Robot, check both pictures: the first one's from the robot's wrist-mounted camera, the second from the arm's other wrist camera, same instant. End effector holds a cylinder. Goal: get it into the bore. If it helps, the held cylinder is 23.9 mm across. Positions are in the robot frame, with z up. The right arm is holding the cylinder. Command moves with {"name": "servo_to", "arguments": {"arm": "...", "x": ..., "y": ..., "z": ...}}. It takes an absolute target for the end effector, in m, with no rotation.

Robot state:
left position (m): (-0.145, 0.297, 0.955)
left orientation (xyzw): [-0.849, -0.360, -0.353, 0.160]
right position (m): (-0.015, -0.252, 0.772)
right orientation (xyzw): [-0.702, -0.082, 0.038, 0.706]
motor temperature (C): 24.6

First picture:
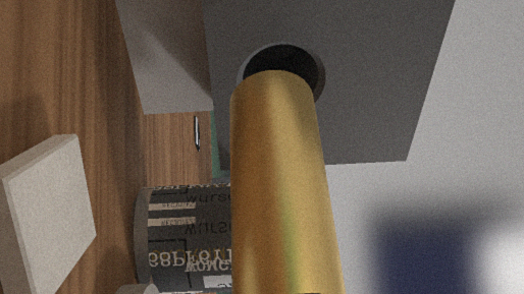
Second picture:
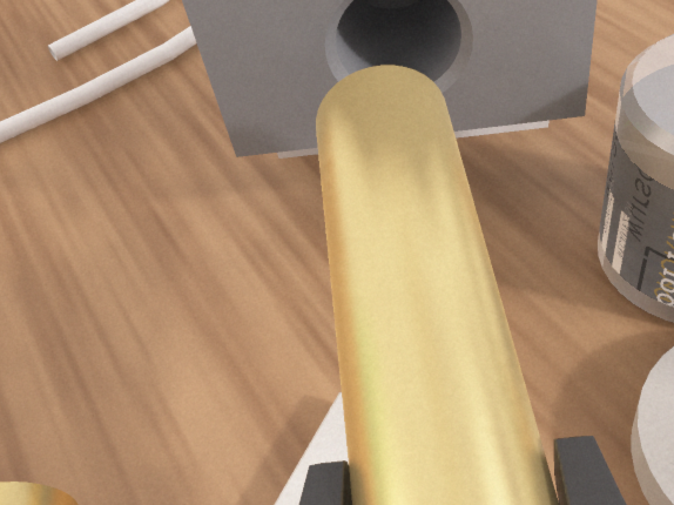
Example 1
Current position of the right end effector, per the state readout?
(-0.015, -0.252, 0.772)
